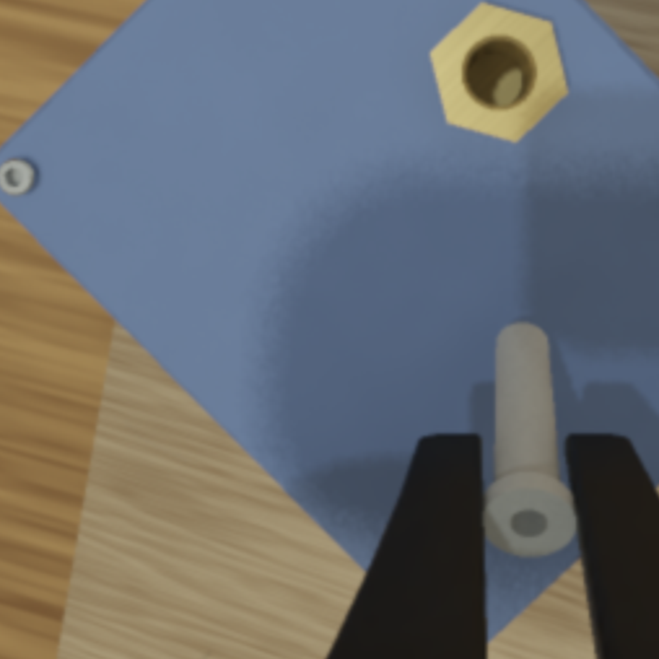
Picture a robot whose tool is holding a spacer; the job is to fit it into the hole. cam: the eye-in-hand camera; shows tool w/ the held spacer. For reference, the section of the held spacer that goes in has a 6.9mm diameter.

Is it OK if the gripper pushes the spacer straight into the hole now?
No. Swing the spacer's rear end 21° up in the image, pivoting on its leading end. Shift the spacer 3 mm left and 36 mm up in the image. Then guide it straight in.

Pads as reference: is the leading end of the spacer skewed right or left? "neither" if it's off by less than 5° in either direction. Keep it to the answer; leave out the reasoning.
neither

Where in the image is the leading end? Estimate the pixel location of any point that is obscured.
(522, 344)

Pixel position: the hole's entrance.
(499, 72)

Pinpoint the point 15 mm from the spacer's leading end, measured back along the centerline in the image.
(525, 427)

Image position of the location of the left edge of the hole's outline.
(466, 72)

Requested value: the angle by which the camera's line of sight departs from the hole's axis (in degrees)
4

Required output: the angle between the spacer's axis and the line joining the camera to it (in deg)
38

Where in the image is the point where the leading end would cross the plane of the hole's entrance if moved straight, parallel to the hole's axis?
(520, 336)

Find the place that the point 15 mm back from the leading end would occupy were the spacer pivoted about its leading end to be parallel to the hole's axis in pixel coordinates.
(530, 385)
